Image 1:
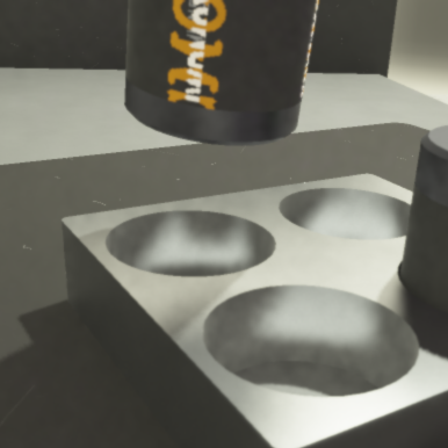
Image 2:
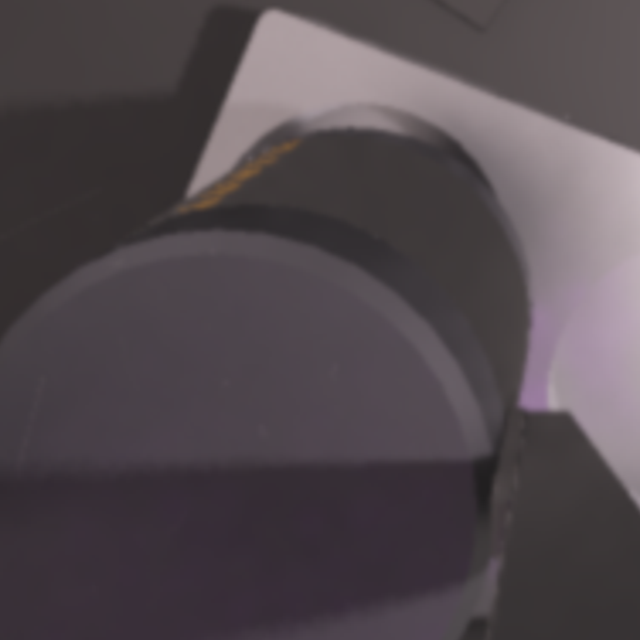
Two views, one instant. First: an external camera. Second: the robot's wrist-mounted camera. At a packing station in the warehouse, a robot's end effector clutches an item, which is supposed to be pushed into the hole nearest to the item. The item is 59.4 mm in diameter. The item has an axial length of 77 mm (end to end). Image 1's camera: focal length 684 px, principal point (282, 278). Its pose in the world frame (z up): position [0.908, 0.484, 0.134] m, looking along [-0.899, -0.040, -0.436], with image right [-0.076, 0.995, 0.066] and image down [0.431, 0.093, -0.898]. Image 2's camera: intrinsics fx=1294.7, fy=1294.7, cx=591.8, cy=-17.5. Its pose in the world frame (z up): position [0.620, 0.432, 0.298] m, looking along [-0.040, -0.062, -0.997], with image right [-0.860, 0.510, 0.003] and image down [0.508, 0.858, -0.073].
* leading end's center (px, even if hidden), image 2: (356, 302)
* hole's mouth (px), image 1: (192, 240)
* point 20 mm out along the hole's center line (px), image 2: (335, 272)
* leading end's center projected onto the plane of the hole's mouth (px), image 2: (395, 264)
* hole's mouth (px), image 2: (355, 257)

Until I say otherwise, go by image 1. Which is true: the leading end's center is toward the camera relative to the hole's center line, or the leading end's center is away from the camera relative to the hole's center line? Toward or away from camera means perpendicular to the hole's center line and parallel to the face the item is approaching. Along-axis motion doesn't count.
away

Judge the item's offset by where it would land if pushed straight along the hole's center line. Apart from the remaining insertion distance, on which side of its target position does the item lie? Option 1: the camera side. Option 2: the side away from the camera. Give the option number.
2

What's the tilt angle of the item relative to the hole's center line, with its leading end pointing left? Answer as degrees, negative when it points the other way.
5

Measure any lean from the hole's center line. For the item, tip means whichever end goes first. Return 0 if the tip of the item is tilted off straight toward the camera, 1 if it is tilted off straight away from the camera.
1

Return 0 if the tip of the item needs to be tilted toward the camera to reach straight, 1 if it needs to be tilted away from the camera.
0
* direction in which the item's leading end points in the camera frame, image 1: [-0.15, 0.85, 0.50]
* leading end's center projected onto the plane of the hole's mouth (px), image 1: (209, 234)
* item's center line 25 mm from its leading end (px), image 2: (323, 351)
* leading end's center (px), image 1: (211, 116)
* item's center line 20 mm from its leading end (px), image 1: (218, 58)
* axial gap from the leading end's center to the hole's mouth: 44 mm
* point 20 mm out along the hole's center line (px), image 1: (192, 187)
